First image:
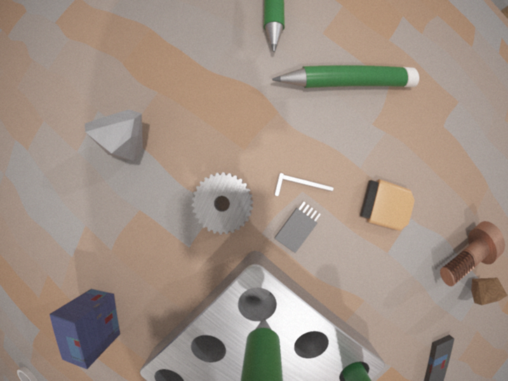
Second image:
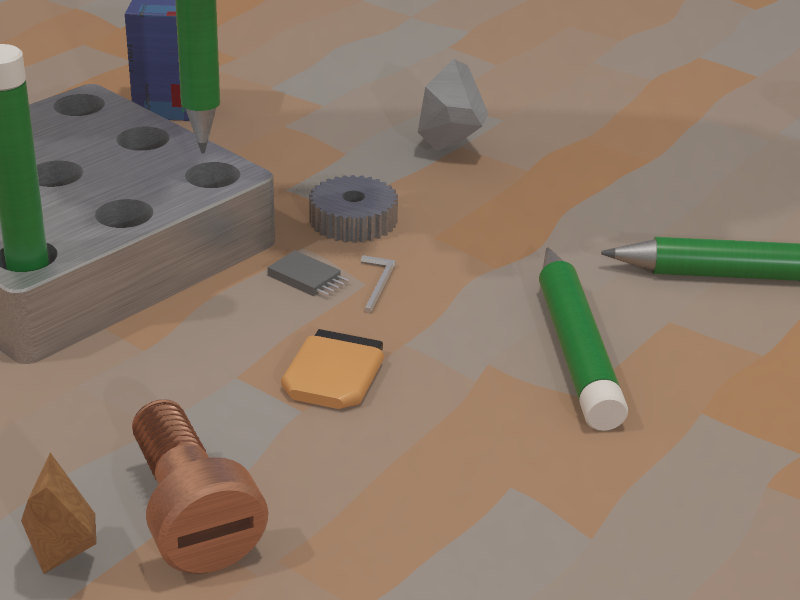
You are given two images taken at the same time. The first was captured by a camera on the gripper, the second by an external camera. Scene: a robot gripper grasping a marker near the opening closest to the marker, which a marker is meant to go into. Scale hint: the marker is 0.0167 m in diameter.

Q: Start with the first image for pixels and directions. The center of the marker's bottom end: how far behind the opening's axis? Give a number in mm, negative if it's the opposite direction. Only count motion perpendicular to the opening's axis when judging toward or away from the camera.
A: 3.3
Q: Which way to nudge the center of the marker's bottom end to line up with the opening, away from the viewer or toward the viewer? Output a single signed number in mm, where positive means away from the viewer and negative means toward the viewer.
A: -3.3
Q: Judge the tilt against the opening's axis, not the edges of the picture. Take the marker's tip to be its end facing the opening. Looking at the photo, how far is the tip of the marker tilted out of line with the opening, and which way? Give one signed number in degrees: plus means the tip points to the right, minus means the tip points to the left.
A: 2°
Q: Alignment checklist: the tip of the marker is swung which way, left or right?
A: right
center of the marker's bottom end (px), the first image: (263, 319)
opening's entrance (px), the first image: (257, 305)
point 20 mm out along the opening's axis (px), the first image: (257, 320)
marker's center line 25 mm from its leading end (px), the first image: (263, 342)
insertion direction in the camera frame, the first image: [0.01, 0.00, 1.00]
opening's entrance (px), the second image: (212, 174)
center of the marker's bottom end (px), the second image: (203, 152)
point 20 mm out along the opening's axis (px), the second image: (210, 134)
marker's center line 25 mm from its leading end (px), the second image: (200, 99)
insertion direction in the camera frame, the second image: [-0.03, 0.83, 0.55]
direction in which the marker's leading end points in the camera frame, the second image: [-0.03, 0.85, 0.52]
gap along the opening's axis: 12.9 mm
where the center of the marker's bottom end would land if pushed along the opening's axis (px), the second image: (204, 178)
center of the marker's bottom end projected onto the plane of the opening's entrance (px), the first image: (263, 309)
